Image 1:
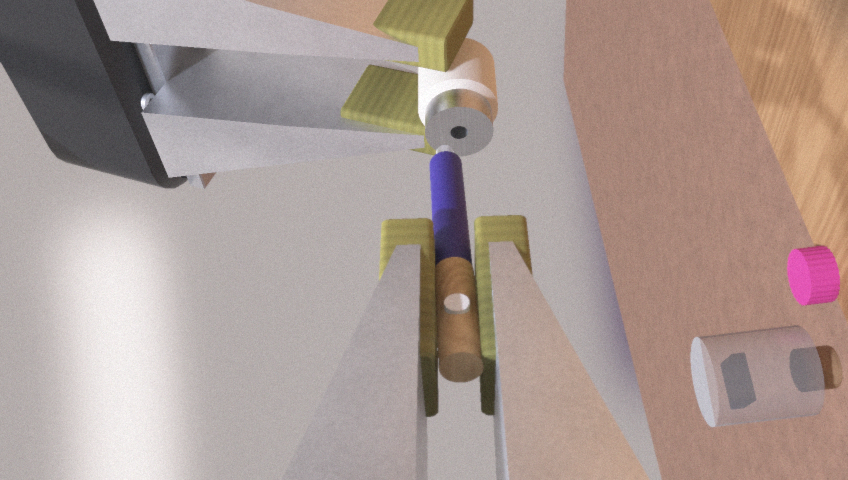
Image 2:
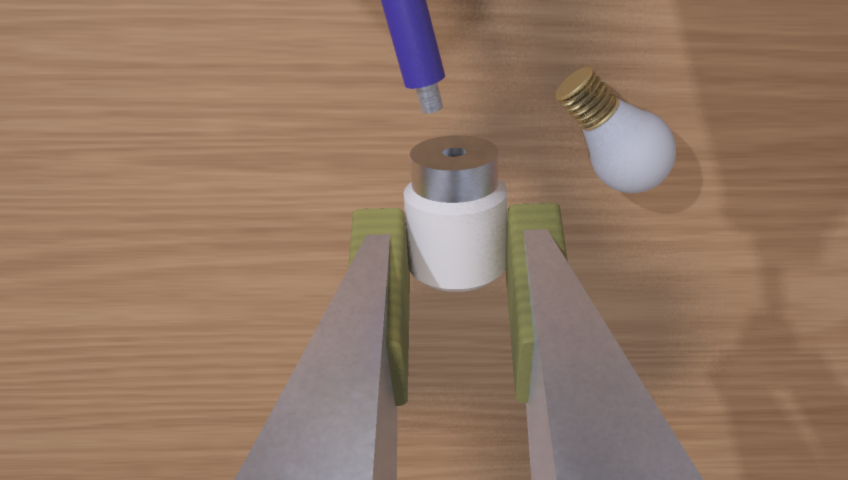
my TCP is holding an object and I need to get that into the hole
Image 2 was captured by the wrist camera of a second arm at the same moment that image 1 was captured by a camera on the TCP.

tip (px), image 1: (444, 151)
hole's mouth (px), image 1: (459, 132)
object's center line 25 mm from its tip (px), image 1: (450, 222)
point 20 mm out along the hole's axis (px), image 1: (461, 198)
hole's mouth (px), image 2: (454, 152)
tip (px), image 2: (432, 109)
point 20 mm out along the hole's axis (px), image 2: (450, 38)
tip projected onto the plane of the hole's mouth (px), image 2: (434, 160)
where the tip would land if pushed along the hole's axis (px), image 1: (443, 122)
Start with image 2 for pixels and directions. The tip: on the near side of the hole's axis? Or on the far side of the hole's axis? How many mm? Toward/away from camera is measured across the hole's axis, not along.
3 mm to the near side
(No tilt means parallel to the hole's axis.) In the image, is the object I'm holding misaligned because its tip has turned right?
Yes
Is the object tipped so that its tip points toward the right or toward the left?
Its tip points toward the right.
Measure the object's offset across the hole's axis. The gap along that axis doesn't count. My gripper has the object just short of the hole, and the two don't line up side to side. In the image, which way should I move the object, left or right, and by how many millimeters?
Right, 3 mm
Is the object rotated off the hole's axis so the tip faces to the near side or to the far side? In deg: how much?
2 deg to the near side
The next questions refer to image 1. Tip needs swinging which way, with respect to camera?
Toward the camera.
